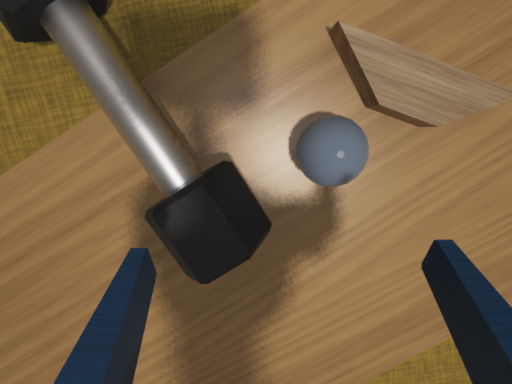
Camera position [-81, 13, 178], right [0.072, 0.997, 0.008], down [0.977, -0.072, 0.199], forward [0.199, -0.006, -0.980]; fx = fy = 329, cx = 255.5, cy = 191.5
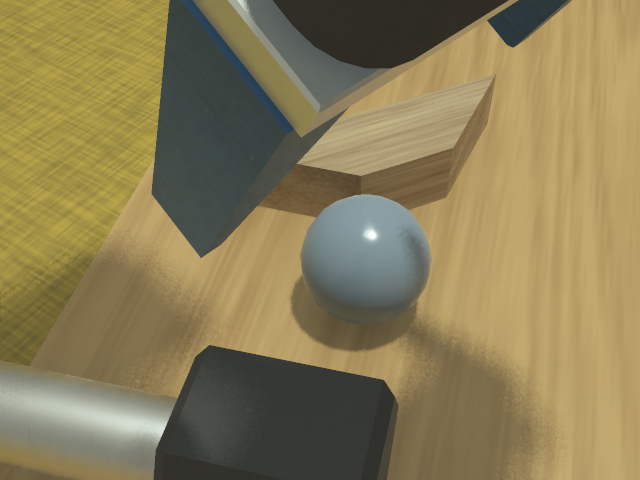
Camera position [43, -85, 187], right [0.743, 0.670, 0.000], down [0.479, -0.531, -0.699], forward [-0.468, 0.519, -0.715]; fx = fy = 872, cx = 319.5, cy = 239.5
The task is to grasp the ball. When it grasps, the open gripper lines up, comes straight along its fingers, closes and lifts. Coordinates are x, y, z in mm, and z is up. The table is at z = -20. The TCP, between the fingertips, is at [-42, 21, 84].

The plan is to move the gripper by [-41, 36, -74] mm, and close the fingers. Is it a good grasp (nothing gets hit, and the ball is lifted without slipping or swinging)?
No

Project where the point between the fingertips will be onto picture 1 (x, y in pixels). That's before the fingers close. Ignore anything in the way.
[340, 115]

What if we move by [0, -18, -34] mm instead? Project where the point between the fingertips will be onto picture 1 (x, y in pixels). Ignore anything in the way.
[235, 226]

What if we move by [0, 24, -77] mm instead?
[319, 196]
